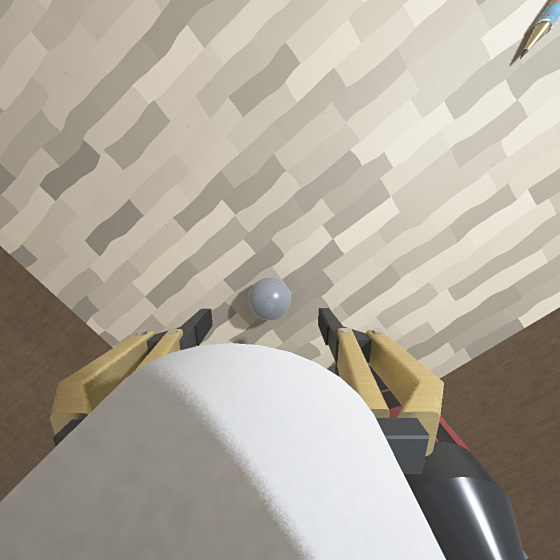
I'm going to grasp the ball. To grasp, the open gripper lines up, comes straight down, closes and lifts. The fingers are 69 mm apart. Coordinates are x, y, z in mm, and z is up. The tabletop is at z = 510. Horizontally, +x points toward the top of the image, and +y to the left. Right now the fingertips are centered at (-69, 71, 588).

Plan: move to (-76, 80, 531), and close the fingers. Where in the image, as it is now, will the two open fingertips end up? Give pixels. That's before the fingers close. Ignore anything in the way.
(222, 298) and (297, 298)

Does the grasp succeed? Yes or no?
Yes

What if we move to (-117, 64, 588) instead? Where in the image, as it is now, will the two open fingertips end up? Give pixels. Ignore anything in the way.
(228, 379) and (325, 379)

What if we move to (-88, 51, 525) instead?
(254, 308) and (326, 308)

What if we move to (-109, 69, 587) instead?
(220, 369) and (318, 368)

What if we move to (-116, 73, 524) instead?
(233, 333) and (303, 333)

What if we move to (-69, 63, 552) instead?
(235, 298) and (320, 298)

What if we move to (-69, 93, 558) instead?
(195, 301) and (283, 301)

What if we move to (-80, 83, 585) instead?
(197, 330) and (299, 329)
